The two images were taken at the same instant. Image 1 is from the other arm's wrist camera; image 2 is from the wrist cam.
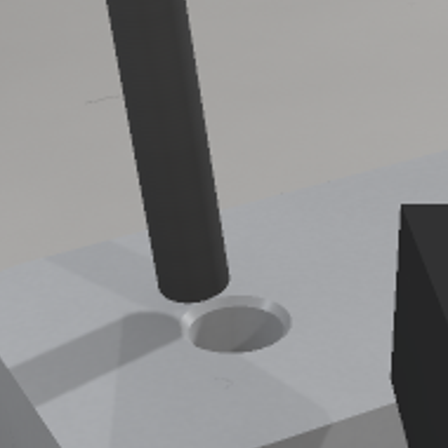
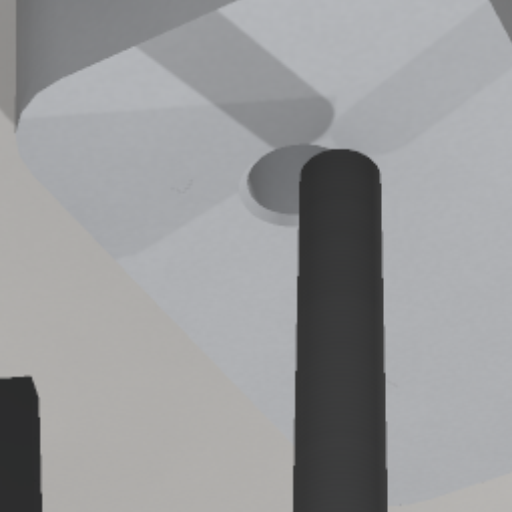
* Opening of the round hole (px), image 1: (235, 323)
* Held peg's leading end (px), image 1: (194, 281)
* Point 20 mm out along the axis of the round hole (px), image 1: (222, 143)
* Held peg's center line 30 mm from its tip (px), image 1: (149, 22)
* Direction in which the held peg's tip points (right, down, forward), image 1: [0.15, 0.90, 0.41]
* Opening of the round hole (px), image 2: (299, 186)
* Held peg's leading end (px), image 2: (340, 179)
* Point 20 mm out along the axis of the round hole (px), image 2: (319, 357)
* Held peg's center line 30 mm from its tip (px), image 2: (340, 440)
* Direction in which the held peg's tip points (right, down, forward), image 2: [0.00, -0.79, 0.62]
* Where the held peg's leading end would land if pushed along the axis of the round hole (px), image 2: (336, 154)
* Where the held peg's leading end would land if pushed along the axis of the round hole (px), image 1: (196, 307)

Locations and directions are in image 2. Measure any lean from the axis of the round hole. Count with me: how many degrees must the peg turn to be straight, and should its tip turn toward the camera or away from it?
5 degrees, toward the camera.

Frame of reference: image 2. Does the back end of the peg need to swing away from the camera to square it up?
Yes

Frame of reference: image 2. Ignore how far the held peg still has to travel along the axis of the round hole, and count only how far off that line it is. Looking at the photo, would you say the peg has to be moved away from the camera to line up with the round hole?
Yes

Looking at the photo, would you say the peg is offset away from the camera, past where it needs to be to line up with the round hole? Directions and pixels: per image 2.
No

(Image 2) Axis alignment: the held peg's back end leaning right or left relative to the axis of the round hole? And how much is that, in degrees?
Left, 6°

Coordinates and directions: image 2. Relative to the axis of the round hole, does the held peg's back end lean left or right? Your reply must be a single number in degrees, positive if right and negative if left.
-6
